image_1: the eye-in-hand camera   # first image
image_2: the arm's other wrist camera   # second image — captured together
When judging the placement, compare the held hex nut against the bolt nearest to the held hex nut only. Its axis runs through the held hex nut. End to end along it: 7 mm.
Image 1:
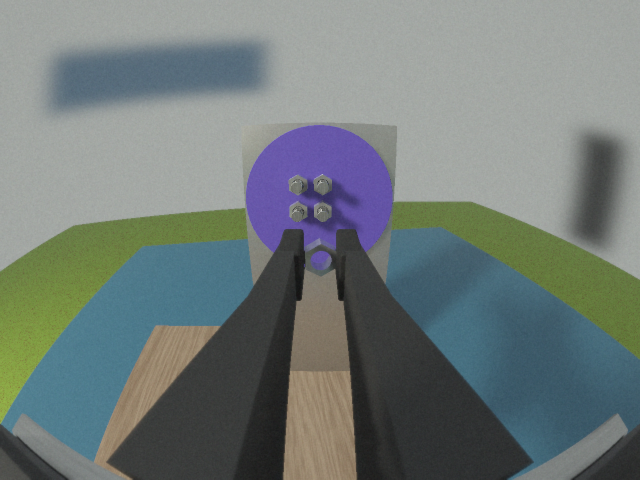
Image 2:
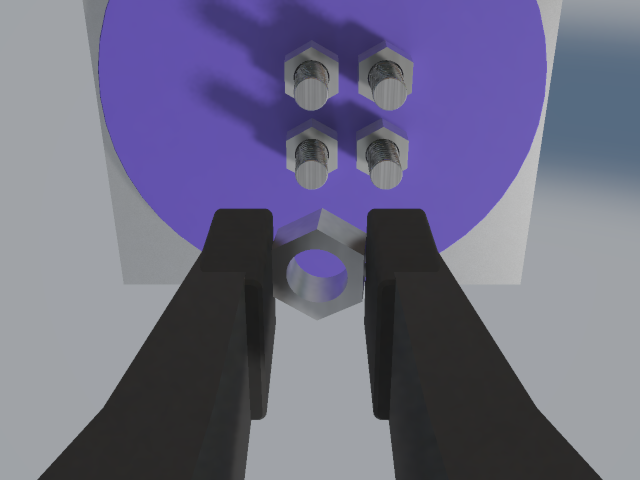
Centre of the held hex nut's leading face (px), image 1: [319, 254]
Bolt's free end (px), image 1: [322, 216]
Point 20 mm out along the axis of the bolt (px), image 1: [323, 225]
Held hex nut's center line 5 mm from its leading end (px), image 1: [320, 258]
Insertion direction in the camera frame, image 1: [0.00, -0.35, 0.94]
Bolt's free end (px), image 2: [311, 94]
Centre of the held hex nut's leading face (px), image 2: [322, 252]
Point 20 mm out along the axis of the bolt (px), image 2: [309, 125]
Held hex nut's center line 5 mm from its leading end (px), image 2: [318, 269]
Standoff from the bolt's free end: 68.1 mm
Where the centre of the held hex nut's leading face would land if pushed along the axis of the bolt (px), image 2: [321, 103]
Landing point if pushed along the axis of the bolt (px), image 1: [319, 213]
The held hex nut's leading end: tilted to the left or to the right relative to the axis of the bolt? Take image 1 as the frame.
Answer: Left
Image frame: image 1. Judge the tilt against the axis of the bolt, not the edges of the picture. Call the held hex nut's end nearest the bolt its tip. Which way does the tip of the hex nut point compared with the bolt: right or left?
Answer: Left
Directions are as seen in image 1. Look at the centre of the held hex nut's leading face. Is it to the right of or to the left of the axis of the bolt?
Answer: Left
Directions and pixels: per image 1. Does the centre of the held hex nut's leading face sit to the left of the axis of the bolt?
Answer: Yes
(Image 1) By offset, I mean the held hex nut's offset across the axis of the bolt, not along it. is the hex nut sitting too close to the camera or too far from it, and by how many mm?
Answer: too close to the camera, 2.1 mm
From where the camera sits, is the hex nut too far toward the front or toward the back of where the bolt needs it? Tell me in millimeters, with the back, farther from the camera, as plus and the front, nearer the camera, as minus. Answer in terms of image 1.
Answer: -2.1 mm
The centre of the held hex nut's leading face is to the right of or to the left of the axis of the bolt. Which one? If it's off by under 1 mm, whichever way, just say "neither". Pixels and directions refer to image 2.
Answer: Right
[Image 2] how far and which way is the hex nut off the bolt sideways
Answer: 2.4 mm right
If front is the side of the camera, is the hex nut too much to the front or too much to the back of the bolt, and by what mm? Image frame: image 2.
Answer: Too much to the back, 2.1 mm.
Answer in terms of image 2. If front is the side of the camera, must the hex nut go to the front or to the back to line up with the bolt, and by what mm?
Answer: To the front, 2.1 mm.
